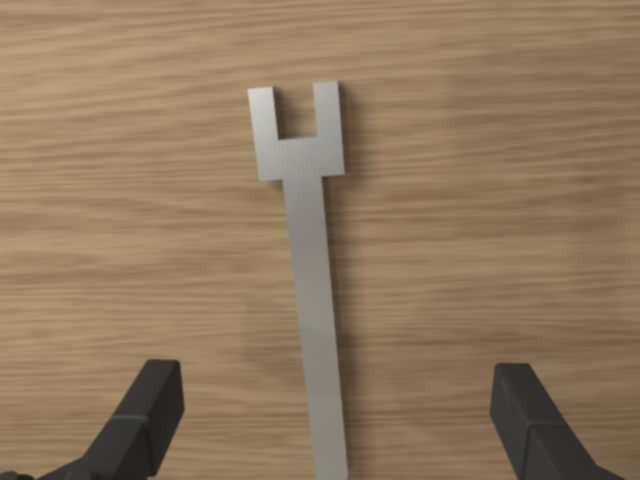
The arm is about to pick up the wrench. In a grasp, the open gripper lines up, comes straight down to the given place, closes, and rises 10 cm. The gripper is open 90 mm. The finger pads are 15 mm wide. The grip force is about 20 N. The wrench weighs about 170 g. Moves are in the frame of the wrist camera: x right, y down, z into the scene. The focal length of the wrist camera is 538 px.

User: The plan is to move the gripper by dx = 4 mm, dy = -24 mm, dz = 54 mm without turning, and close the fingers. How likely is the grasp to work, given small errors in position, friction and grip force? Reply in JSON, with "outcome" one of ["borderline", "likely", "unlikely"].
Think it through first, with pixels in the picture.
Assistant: Open fingertips: [228, 287] and [458, 289]
Their height above the table: 5 mm
Way in: clear.
The fingers overlap it by 3 mm from their tips.
Width at the pads: 13 mm
Once gripped, the pads press on it head-on.
Weight: about 170 g
Center of mass: [313, 285], 1 mm horizontally from the middle of where it's gripped
The pads can hold that.
Answer: {"outcome": "likely"}

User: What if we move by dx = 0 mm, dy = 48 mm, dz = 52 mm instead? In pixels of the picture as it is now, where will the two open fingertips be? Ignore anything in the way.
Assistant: [216, 473] and [448, 477]

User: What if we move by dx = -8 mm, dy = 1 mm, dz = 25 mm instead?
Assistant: [179, 369] and [445, 371]
